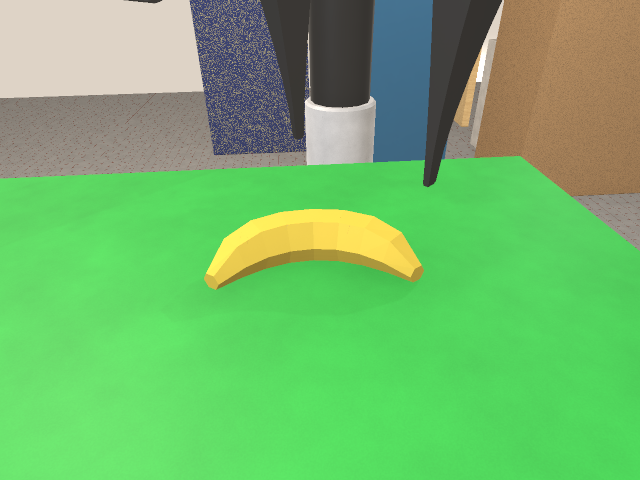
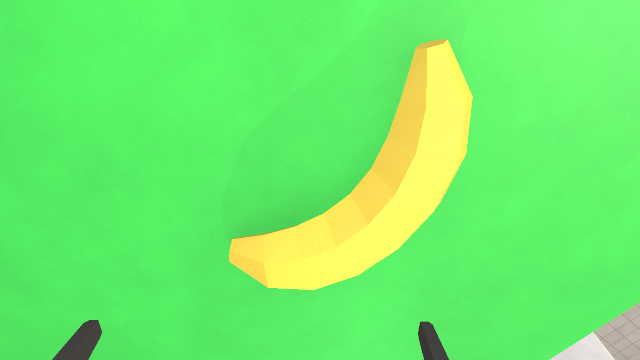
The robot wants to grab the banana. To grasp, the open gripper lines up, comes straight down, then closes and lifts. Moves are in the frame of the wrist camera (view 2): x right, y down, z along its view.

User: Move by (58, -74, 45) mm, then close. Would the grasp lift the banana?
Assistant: Yes

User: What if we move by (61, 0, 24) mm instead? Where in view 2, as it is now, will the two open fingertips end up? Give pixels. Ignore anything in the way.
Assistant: (328, 298) and (586, 300)
